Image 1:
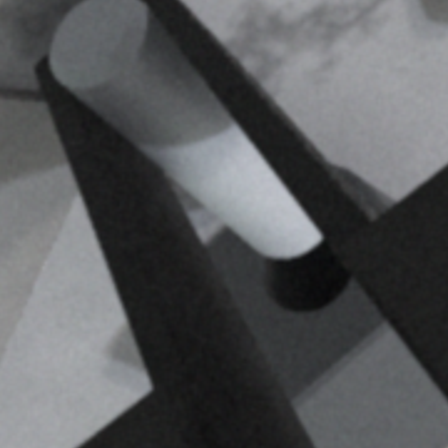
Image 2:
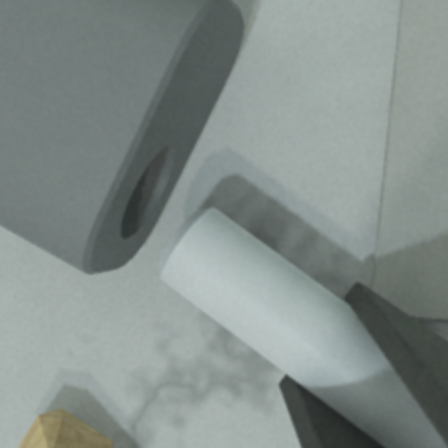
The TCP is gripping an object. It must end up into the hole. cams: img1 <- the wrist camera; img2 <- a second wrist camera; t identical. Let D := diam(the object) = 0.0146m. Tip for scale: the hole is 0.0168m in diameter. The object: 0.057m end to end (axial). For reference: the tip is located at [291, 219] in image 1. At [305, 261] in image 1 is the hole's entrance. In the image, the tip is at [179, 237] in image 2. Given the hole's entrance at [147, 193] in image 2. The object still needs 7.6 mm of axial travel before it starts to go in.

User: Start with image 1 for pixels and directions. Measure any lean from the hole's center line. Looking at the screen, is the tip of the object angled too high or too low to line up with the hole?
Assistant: Too low
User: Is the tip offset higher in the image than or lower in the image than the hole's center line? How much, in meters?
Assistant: Higher, 0.0047 m
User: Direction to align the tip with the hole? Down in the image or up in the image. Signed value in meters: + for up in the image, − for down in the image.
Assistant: -0.0047
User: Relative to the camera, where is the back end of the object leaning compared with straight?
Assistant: Toward the camera
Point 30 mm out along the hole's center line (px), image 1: [192, 197]
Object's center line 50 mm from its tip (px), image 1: [120, 60]
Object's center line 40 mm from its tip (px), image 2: [380, 386]
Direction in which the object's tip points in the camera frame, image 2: [-0.78, -0.60, 0.15]
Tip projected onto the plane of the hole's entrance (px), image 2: [140, 216]
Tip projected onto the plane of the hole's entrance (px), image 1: [318, 234]
